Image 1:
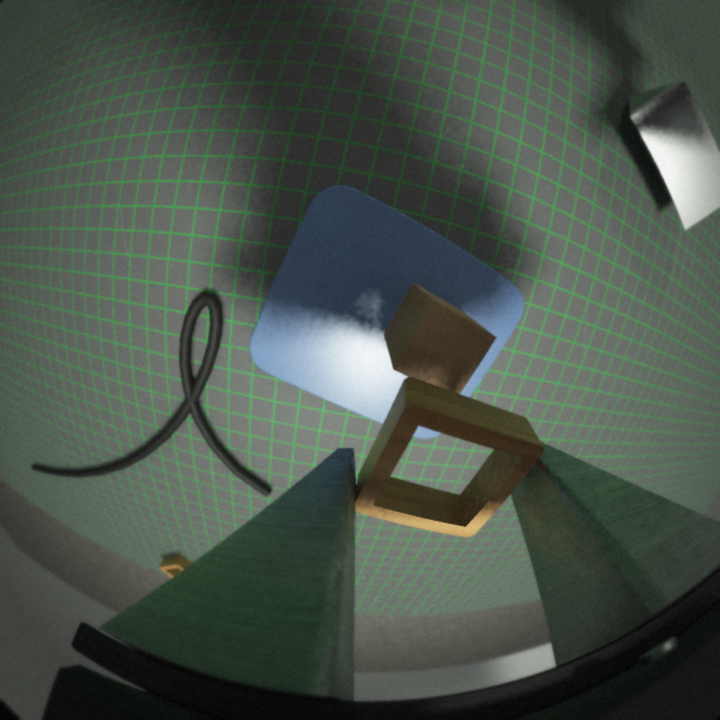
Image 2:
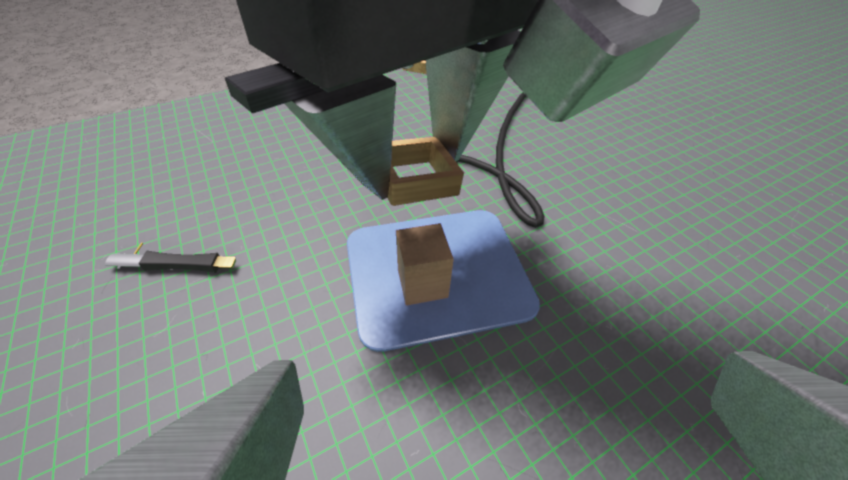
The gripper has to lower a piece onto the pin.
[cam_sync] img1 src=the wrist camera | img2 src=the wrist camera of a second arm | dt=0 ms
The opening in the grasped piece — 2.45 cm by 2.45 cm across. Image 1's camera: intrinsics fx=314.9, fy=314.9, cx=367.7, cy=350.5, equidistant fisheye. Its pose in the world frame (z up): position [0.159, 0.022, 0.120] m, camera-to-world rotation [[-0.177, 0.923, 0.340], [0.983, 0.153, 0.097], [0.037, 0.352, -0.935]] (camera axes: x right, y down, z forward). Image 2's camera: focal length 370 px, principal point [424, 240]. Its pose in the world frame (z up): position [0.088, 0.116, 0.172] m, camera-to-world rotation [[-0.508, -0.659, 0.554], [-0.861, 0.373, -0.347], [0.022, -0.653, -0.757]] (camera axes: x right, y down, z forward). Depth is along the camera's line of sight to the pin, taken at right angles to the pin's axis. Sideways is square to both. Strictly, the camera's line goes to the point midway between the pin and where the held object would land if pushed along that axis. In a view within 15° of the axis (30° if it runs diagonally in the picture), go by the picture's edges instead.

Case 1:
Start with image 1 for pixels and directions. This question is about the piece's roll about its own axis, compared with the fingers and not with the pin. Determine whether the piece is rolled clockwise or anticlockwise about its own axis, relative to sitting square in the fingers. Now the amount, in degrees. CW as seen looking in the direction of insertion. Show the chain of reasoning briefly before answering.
Across its leading end, its midline runs from [378, 432] to [495, 467]
Square in the fingers, that would run from [374, 451] to [504, 449]
So it's rolled about 21° clockwise
So: Clockwise, 21°
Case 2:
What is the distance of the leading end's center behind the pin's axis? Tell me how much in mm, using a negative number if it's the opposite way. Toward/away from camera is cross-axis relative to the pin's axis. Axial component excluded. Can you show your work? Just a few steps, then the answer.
Image 1: leading end at [441, 451], pin at [446, 353]
Image 2: leading end at [414, 179], pin at [423, 243]
Let g be the gap along the axis, d the offset away from image 1's camera, and s the offset to the right in image 1
s ≈ -13.3 mm
In image 1 it looks 18.8 mm out along the axis: 0.45 g + 0.88 d + 0.14 s = 18.8
In image 2 it looks 29.2 mm out along the axis: 0.65 g + 0.24 d - 0.73 s = 29.2
Solving: g = 26.3 mm, d = 10.0 mm
So: 10.0
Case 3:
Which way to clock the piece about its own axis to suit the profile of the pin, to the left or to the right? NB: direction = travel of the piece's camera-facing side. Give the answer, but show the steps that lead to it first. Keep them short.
Across its leading end, its midline runs from [378, 432] to [495, 467]
Matched to the pin, that would run from [382, 425] to [490, 473]
So it's rolled about 8° to the left
So: Right
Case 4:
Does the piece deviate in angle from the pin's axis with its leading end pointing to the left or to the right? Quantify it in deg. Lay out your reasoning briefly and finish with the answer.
Leading end at [441, 451]
10 mm back along its center line: [445, 480]
If it were straight, that would be at [451, 479]
The difference has a component of 5.3 px to the left
At about 4.59 px/mm, that's 5.3 / 4.59 = 1.2 mm
Its tail end leans asin(1.2 / 10) = 7° that way, so its leading end points to the right
So: Right, 7°
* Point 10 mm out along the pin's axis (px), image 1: [456, 366]
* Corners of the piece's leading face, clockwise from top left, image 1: [405, 373], [529, 418], [465, 506], [356, 477]
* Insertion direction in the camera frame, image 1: [-0.04, -0.35, 0.94]
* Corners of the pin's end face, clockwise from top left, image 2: [395, 229], [441, 222], [453, 258], [404, 266]
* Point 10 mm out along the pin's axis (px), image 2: [424, 229]
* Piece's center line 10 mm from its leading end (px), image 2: [416, 161]
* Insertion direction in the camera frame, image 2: [-0.02, 0.65, 0.76]
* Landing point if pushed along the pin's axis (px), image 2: [414, 220]
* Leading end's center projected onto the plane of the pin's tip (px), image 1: [421, 398]
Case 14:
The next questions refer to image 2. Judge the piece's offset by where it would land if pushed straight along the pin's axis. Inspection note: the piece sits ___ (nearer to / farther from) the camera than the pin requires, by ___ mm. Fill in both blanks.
Farther from, 15.8 mm
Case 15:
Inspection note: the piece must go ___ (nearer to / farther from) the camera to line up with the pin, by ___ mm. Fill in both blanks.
Nearer to, 15.8 mm
